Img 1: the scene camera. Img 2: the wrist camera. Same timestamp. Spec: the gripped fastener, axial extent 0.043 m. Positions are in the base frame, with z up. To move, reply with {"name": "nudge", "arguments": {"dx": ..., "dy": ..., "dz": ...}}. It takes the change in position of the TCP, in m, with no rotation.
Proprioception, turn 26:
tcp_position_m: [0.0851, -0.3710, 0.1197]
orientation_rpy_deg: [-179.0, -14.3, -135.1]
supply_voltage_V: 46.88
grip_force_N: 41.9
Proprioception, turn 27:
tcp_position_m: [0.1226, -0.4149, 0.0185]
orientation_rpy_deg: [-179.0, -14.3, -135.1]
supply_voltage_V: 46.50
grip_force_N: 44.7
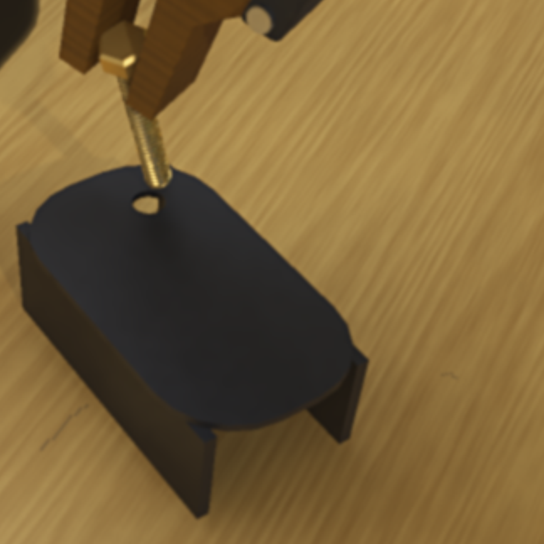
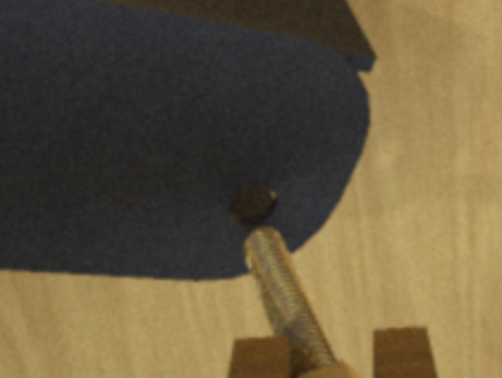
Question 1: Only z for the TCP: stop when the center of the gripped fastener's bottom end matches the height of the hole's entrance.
{"name": "nudge", "arguments": {"dx": 0.0000, "dy": 0.0000, "dz": -0.0034}}

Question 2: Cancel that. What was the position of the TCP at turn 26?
[0.0851, -0.3710, 0.1197]
